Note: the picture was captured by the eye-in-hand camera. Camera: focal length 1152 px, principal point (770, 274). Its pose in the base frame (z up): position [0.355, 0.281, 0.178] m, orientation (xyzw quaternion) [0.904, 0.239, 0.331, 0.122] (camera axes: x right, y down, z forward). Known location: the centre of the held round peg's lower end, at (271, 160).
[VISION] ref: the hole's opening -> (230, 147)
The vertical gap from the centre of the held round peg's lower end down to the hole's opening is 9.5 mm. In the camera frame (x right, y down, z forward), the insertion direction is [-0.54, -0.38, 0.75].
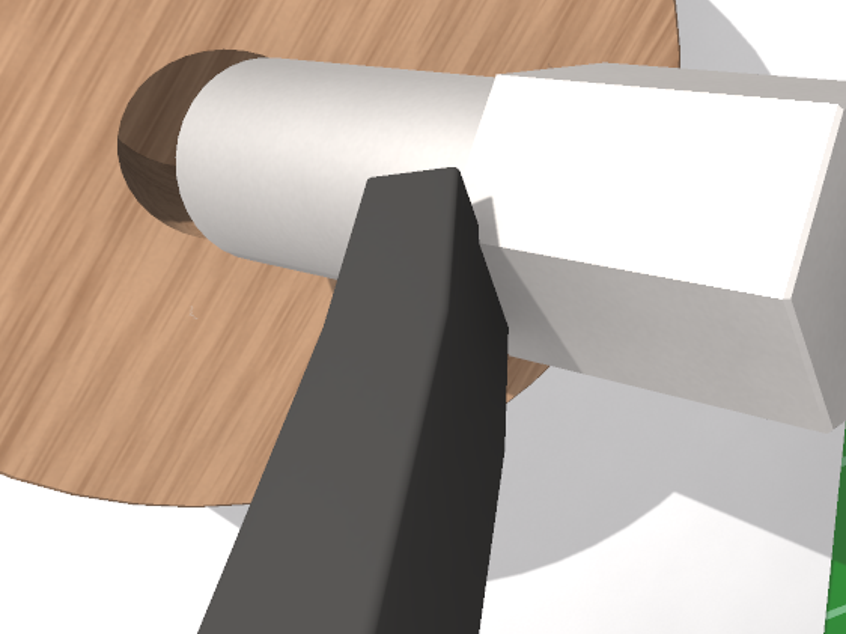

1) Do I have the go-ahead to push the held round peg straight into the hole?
No. Swing the held round peg's tail end 27° to the left and 5° toward the bottom of the picture, pivoting on its tip. Move the held round peg 3.9 mm to the left. Then push it straight in.
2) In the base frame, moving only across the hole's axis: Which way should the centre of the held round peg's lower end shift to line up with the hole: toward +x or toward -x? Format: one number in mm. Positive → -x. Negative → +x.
+3.0
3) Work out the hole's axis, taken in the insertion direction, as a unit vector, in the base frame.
[0.00, 0.00, -1.00]
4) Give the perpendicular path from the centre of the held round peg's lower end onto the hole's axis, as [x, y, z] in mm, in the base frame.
[-3.0, -2.6, 0.0]
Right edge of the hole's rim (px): (332, 129)
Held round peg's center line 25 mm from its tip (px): (394, 179)
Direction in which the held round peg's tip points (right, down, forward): [-0.86, -0.15, 0.49]
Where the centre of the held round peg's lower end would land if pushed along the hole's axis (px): (258, 141)
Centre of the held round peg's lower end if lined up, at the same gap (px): (243, 167)
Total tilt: 27°
